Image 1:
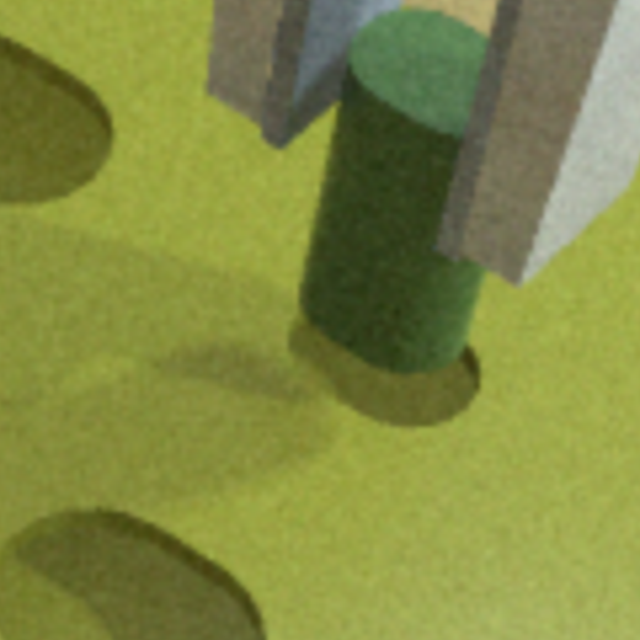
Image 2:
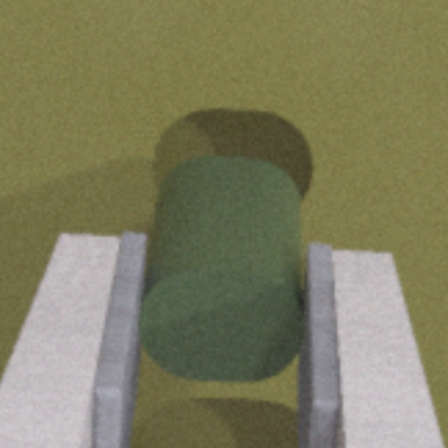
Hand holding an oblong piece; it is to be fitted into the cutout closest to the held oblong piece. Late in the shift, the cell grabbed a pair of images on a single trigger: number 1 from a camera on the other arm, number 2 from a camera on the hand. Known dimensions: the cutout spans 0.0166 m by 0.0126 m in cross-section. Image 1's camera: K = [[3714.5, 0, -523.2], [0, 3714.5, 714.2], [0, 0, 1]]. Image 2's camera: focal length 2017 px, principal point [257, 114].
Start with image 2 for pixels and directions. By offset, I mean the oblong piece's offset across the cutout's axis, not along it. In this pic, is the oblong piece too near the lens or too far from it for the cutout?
Too far

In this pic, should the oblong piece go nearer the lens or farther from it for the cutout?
Nearer

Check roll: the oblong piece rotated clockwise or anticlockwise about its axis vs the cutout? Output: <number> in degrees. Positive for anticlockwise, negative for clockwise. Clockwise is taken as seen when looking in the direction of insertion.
-2.1
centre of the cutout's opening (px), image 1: [383, 356]
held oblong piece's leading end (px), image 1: [383, 311]
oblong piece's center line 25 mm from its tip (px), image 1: [435, 97]
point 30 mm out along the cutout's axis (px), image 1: [446, 105]
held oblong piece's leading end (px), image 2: [228, 206]
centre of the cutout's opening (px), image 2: [232, 167]
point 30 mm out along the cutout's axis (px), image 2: [226, 288]
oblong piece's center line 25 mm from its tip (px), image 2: [222, 313]
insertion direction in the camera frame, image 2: [0.01, -0.33, 0.94]
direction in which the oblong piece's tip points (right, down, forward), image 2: [0.01, -0.33, 0.94]
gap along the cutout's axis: 6.9 mm
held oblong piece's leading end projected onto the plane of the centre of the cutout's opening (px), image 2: [229, 181]
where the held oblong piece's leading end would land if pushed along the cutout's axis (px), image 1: [370, 365]

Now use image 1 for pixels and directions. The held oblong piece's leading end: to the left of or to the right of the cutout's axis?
left

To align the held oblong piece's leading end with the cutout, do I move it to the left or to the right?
right
